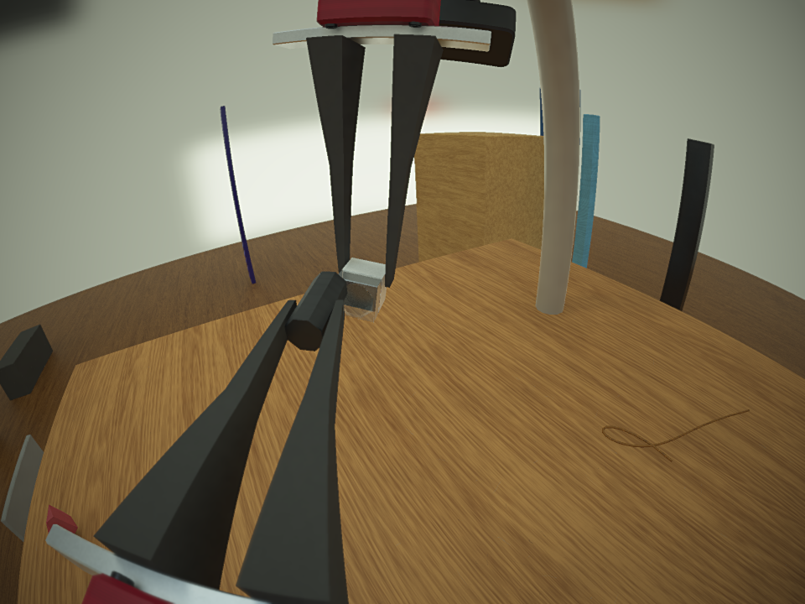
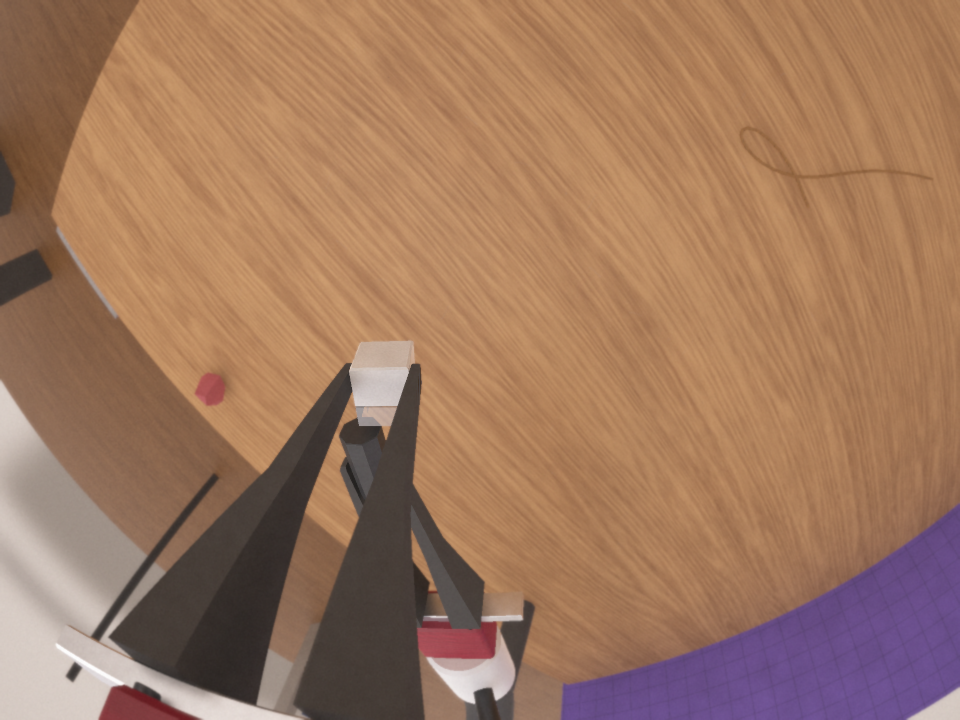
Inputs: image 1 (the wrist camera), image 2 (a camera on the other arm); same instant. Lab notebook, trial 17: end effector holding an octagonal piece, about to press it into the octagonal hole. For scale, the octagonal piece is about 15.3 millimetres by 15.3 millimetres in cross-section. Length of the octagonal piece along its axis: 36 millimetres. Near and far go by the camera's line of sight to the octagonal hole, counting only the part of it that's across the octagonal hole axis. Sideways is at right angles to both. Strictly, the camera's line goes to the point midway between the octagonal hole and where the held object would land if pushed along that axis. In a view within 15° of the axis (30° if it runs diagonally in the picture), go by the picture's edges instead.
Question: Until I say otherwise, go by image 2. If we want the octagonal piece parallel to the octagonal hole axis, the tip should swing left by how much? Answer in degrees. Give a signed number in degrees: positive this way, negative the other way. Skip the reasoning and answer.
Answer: -5
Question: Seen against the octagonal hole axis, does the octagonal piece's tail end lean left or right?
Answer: Right
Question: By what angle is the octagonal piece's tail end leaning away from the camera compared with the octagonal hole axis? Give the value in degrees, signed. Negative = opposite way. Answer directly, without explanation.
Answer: 2
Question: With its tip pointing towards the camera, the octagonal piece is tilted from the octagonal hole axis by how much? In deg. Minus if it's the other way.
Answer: 2
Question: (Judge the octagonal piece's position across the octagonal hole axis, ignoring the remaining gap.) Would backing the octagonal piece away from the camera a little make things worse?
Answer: No
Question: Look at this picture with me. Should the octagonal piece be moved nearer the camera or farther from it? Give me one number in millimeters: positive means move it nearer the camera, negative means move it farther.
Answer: -4 mm
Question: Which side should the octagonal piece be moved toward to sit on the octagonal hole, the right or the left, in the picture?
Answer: right
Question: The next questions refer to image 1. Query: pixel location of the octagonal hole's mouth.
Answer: (354, 300)
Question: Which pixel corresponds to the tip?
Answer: (330, 286)
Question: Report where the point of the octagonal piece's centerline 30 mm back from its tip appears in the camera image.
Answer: (308, 326)
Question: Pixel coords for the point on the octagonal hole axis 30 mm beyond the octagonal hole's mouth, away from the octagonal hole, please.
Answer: (331, 338)
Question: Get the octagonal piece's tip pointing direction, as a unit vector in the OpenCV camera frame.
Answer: [0.13, -0.56, 0.82]
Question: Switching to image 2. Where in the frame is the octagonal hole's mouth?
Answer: (389, 410)
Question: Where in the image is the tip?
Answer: (359, 430)
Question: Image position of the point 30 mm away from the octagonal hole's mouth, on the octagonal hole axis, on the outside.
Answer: (398, 468)
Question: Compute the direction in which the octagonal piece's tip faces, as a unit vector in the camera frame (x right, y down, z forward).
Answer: [-0.07, -0.83, -0.55]
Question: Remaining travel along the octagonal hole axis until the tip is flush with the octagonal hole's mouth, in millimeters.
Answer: 4 mm
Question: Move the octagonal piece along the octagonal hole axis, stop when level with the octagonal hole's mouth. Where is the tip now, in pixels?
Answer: (358, 422)
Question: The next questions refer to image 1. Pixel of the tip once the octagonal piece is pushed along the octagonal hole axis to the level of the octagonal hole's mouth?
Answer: (333, 282)
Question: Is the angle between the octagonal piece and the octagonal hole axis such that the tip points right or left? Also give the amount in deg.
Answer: Left, 5°
